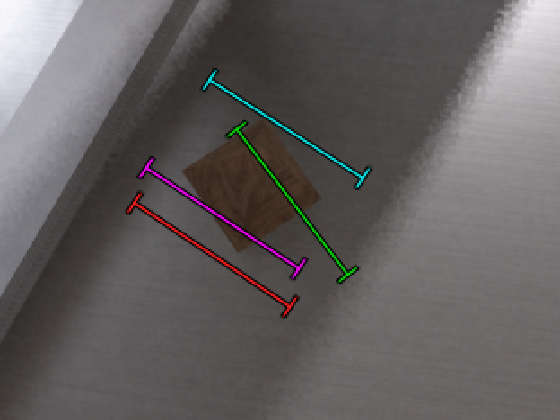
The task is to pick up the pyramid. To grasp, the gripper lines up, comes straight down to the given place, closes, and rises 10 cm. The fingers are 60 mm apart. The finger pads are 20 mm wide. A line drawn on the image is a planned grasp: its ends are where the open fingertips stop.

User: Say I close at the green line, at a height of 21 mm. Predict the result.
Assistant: It's held firmly, and lifts cleanly.
